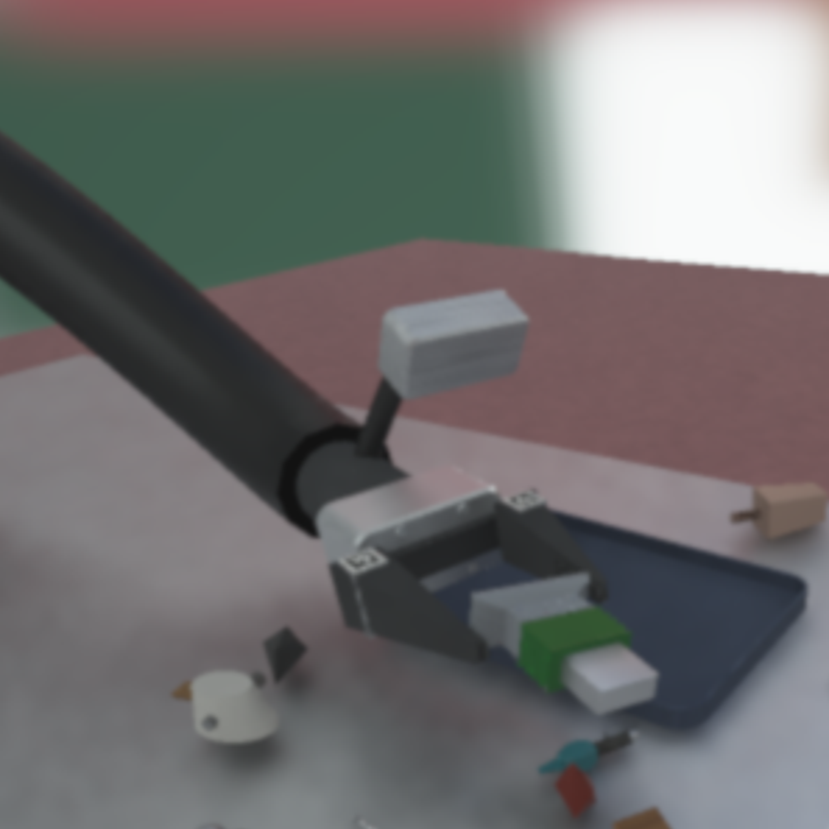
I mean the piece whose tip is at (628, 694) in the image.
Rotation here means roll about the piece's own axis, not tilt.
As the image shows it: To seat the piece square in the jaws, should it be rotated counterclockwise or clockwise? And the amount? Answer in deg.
counterclockwise, 11°
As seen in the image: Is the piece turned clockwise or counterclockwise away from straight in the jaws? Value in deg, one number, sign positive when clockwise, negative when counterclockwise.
11
